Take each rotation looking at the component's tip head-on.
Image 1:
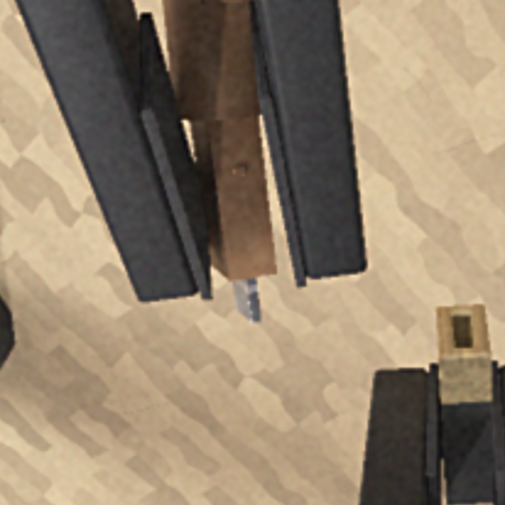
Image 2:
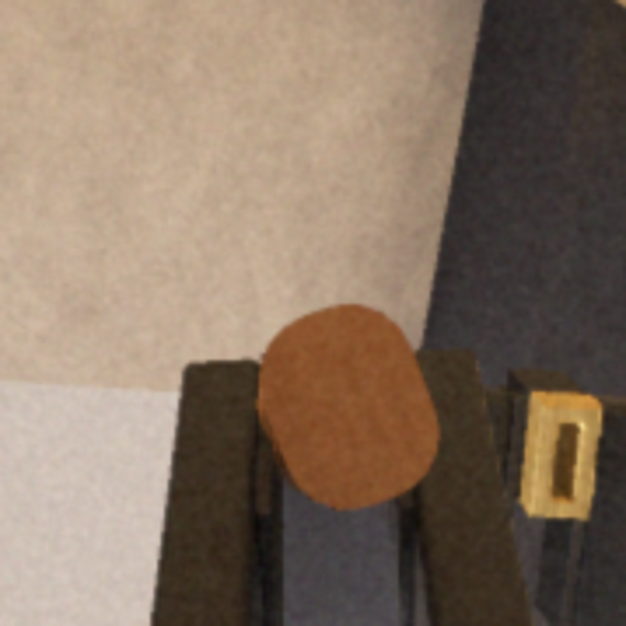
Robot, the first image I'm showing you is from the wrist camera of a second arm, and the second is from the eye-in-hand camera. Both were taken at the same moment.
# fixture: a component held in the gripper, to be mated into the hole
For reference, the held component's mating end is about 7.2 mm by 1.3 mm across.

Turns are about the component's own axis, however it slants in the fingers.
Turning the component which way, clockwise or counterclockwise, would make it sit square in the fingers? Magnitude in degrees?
Counterclockwise, 18 degrees
